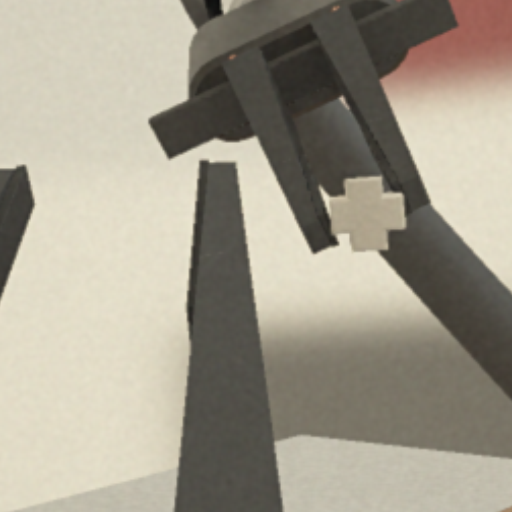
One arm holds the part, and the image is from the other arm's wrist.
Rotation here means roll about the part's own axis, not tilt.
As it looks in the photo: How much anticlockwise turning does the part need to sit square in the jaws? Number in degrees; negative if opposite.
19
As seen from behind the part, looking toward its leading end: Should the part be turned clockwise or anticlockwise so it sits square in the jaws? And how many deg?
19° clockwise
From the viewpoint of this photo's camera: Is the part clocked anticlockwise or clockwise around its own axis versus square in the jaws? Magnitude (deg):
19° clockwise
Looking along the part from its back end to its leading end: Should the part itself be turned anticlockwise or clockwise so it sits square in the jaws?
Clockwise
